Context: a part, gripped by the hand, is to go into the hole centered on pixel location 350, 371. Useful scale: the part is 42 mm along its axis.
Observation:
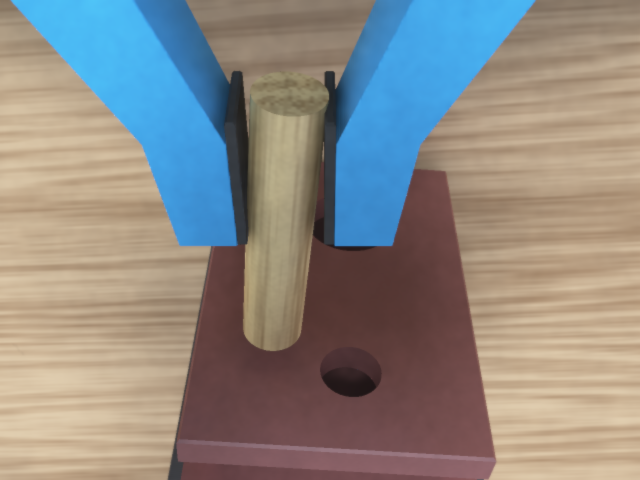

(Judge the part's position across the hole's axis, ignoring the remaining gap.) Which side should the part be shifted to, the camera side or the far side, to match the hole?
The camera side, 3.9 mm.
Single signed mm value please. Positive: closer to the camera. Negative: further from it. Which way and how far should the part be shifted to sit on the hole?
3.9
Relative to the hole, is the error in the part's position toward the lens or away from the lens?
Away from the lens
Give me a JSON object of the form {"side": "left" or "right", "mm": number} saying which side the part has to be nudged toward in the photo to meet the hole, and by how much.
{"side": "right", "mm": 12.5}
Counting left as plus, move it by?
-12.5 mm
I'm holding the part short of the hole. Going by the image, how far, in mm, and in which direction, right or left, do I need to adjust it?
12.5 mm, right
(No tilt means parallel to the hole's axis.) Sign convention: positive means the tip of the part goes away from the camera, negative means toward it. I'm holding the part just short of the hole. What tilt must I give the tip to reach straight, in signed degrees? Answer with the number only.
-2
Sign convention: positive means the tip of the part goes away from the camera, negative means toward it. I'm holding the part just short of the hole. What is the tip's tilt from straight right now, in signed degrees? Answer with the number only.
2
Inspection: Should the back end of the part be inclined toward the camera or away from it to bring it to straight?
The back end should be inclined 2° away from the camera.
